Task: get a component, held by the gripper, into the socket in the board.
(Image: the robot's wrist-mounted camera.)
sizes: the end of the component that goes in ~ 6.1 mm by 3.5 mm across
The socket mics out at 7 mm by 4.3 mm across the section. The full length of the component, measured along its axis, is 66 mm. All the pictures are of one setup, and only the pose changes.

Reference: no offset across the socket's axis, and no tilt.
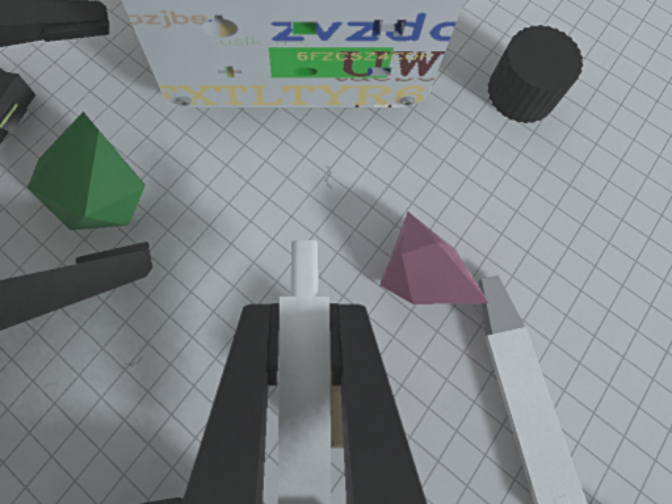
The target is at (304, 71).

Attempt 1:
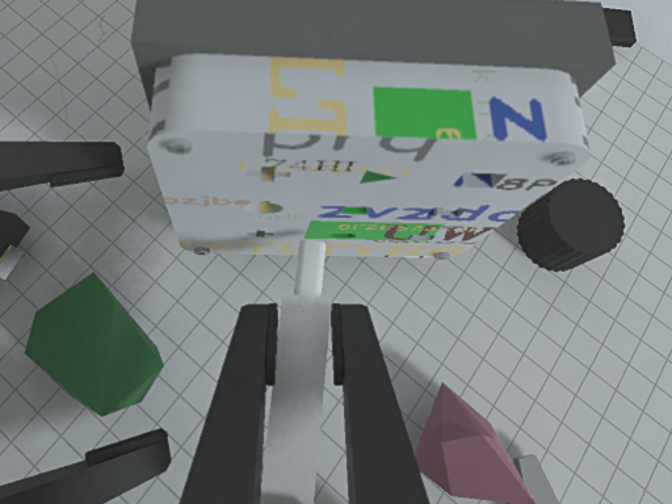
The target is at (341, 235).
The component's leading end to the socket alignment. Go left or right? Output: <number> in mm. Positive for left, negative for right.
-7
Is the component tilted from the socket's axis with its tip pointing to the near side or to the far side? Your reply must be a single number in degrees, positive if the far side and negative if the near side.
1
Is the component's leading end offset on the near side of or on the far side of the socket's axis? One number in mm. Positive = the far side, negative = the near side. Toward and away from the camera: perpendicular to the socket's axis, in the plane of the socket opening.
-6
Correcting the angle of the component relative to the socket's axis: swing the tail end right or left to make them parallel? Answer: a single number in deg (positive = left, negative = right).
-6
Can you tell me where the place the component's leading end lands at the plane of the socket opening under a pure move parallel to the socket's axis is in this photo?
(312, 229)

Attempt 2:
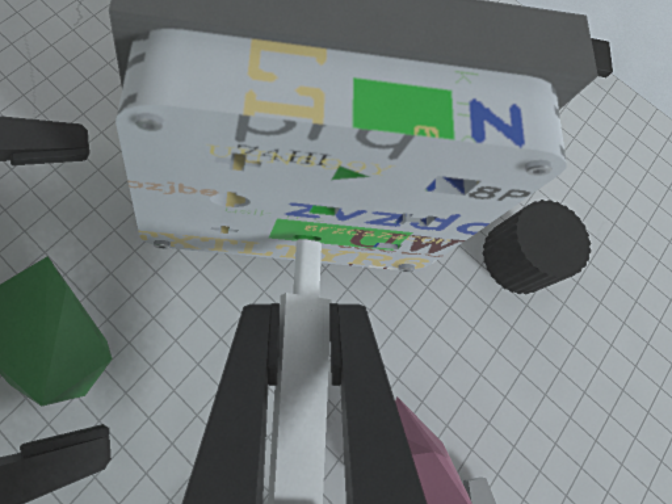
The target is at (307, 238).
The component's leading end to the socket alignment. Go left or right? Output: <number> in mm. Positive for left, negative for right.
0
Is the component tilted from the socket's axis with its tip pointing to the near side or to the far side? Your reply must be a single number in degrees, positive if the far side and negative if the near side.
0
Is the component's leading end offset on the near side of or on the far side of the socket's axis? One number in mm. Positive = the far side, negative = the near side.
-3
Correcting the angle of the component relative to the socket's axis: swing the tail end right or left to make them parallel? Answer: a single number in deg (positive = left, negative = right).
0
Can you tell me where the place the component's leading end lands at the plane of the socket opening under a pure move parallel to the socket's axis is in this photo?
(309, 235)

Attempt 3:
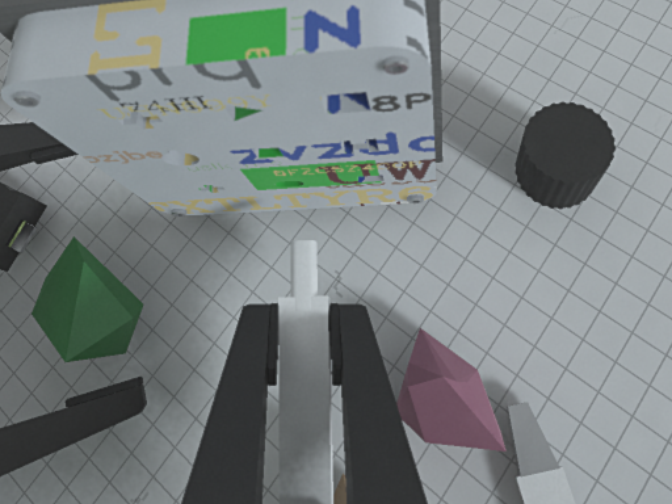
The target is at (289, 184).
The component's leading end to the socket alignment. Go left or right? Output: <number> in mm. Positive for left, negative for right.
3
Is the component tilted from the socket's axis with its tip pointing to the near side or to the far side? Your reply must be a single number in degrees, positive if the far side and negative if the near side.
-1
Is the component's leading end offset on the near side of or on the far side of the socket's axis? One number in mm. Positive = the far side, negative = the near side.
-1
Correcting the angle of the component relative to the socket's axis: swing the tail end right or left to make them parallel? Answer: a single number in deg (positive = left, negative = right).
0
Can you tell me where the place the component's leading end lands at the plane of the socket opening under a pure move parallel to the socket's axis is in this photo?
(303, 182)
